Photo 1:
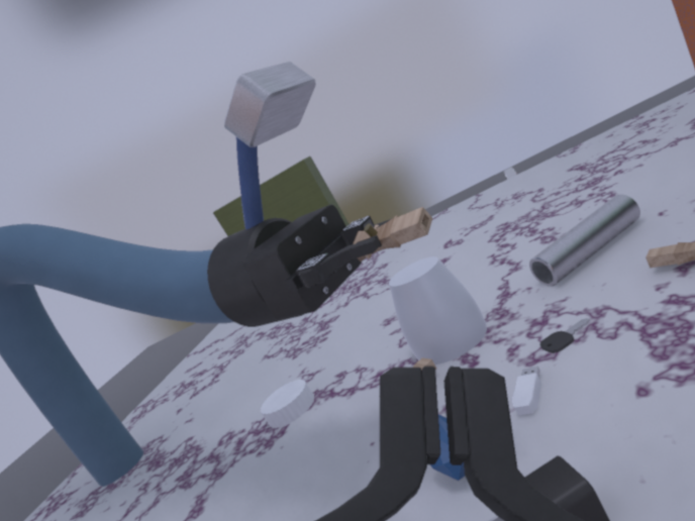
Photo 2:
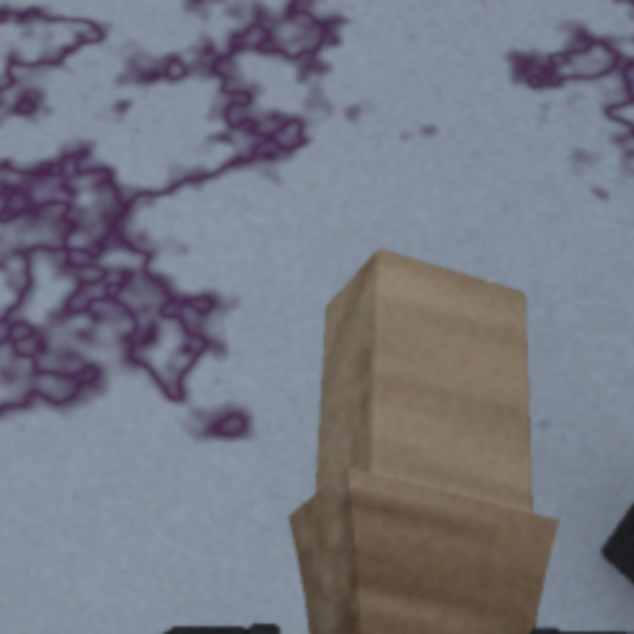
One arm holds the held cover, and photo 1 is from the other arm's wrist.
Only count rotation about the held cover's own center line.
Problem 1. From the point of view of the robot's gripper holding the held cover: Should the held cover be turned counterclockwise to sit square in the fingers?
Yes

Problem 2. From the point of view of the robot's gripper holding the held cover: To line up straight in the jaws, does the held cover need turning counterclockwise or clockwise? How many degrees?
Counterclockwise, 21 degrees

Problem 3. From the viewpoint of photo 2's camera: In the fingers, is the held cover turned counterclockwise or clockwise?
Clockwise
